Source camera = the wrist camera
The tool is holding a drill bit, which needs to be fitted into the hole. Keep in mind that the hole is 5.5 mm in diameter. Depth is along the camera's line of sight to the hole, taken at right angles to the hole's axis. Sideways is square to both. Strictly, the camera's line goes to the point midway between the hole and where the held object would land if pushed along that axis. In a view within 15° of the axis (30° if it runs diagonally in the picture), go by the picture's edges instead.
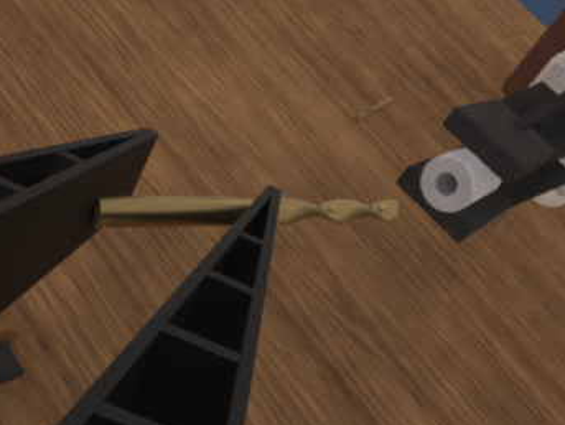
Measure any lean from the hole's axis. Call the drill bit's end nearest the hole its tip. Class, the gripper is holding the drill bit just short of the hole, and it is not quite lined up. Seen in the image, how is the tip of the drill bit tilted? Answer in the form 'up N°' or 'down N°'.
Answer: down 19°
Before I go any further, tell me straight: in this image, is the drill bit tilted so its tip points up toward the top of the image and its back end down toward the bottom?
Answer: No
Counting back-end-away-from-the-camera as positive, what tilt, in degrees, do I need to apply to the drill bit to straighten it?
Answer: -19 degrees
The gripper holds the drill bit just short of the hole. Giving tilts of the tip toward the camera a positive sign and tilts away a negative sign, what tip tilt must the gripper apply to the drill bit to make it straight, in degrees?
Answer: -19°
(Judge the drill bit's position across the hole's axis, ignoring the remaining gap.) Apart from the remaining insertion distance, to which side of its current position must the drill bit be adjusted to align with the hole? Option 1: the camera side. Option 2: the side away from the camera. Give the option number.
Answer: 1
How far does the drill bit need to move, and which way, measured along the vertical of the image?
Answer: 1 mm toward the top
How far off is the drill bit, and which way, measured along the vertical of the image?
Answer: 1 mm toward the bottom
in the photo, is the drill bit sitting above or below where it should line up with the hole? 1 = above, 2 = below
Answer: 2
